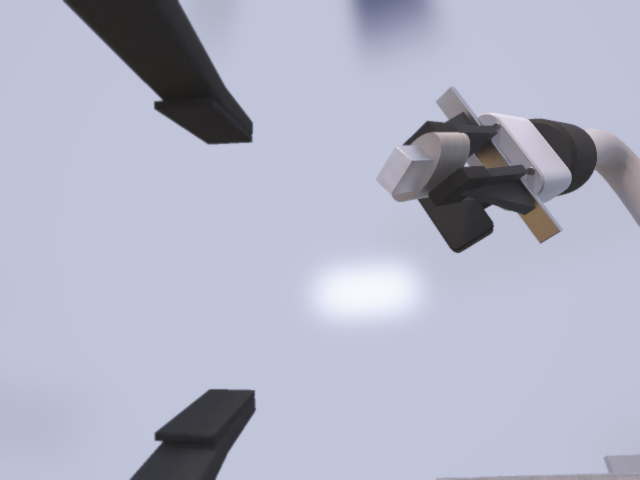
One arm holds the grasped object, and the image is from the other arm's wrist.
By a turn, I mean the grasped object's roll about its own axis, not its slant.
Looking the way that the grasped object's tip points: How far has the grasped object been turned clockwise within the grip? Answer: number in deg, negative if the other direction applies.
13.8
